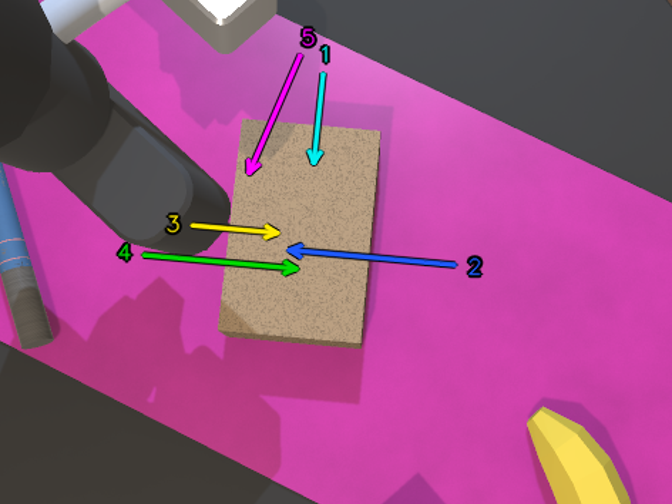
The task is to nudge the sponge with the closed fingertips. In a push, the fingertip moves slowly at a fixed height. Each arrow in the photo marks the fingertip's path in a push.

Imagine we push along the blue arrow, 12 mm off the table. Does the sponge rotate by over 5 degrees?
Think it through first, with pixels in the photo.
The push goes from (454, 264) to (289, 250).
In the photo, it goes mostly left.
The center of mass is at (302, 235).
The push's line passes below the center of mass.
Pushing left, below the center of mass, turns it clockwise.
Answer: Yes.
